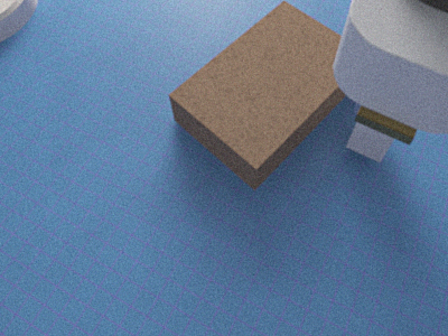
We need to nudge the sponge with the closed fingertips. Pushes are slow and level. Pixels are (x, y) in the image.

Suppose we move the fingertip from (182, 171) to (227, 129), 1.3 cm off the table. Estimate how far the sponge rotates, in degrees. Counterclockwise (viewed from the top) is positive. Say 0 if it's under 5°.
0
